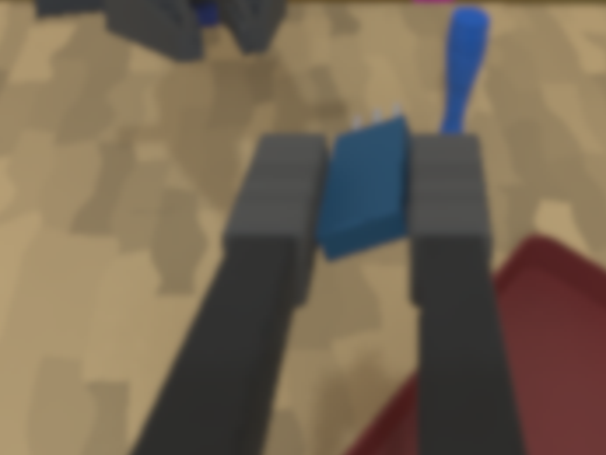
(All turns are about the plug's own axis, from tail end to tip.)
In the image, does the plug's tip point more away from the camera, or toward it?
away

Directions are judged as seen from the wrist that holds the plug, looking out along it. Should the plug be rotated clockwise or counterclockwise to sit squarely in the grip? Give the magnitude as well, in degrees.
clockwise, 20 degrees
